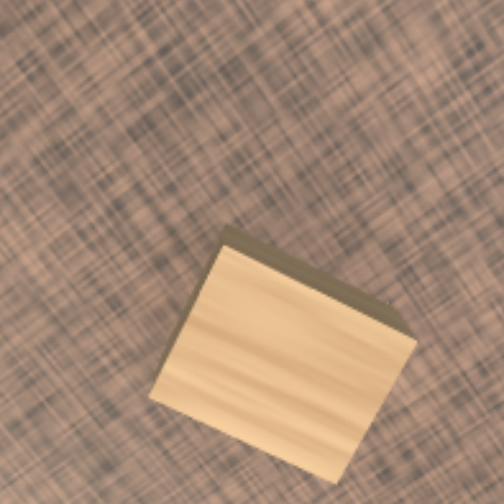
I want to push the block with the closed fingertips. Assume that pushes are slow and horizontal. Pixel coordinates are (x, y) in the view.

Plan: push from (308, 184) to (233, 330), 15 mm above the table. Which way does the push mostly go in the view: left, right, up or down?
down

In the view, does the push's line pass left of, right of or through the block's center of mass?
Left of it

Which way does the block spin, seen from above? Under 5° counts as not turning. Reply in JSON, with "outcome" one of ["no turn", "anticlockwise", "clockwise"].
{"outcome": "anticlockwise"}
